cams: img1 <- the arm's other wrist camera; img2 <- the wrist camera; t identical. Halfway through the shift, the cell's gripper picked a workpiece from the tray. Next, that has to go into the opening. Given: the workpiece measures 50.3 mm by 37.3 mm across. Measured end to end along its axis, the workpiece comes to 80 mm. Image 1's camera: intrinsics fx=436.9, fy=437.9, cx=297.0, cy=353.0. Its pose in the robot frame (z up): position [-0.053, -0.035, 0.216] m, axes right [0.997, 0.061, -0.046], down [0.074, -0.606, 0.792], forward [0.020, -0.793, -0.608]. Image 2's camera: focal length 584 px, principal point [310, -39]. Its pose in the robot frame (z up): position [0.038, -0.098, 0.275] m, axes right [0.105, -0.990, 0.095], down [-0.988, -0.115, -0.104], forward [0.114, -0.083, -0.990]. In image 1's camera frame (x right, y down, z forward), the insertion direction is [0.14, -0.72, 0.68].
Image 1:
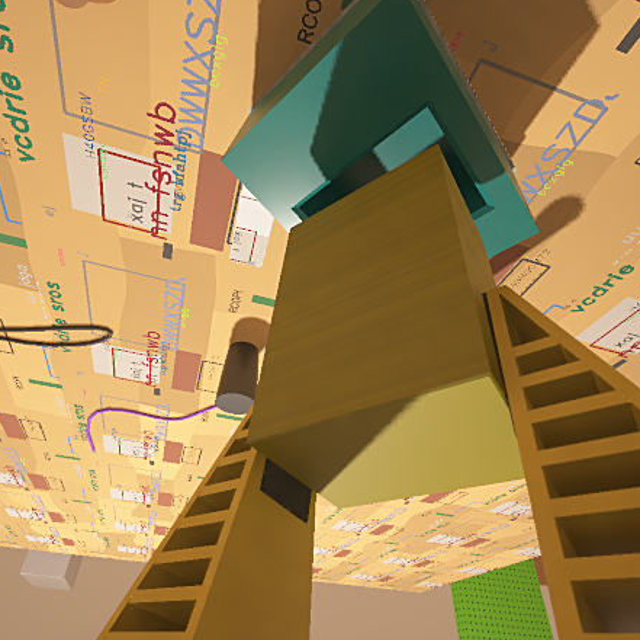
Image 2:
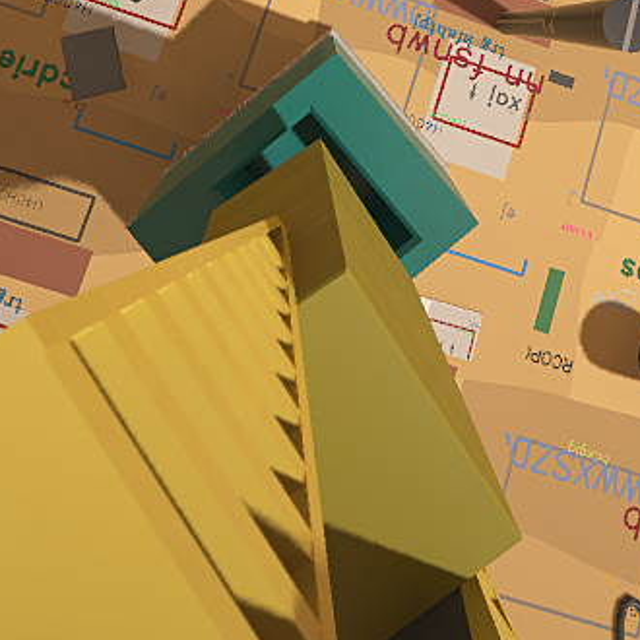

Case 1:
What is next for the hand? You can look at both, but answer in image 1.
Tilt the workpiece's back end 3° nearer to the camera, pivoting on its tip. Twist it 7° anticlockwise, as seen from its back end. Move the workpiece 1.4 mm to the right. Then slide it straight in.

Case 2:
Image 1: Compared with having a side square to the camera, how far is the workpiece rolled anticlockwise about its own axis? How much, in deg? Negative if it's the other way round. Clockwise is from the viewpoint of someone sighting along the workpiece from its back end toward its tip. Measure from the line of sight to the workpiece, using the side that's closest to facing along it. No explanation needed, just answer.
25

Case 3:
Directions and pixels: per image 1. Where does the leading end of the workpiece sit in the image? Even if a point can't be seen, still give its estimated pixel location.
[385, 234]

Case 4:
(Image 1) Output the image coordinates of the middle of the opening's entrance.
[389, 208]

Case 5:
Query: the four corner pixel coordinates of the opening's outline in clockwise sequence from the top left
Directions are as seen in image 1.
[297, 209], [427, 108], [488, 207], [362, 280]

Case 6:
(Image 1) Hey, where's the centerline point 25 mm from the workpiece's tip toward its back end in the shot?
[387, 284]

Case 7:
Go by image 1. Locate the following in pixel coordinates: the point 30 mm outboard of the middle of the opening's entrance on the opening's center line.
[390, 256]

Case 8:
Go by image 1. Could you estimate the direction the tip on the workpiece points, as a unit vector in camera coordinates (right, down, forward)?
[0.11, -0.75, 0.65]

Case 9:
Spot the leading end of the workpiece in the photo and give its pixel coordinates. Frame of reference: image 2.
[313, 246]

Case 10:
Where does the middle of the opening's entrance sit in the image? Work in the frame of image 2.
[315, 215]

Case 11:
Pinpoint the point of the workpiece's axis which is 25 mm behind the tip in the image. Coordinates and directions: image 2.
[318, 290]

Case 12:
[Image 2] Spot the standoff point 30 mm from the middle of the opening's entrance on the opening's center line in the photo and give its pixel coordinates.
[314, 261]

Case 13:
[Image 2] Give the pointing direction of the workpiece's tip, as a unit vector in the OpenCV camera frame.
[-0.04, 0.05, 1.00]

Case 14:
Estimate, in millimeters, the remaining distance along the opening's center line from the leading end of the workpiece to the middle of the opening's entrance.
18.2 mm

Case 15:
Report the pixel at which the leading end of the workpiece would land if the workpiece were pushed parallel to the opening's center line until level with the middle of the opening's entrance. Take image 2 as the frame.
[314, 219]

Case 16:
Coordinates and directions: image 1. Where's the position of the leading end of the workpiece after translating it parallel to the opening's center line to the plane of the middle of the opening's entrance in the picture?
[385, 207]

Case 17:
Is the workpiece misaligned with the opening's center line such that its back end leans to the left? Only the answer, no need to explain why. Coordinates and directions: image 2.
no

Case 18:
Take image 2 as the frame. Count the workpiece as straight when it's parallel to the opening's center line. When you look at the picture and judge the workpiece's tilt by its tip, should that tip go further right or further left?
The tip should go further right.
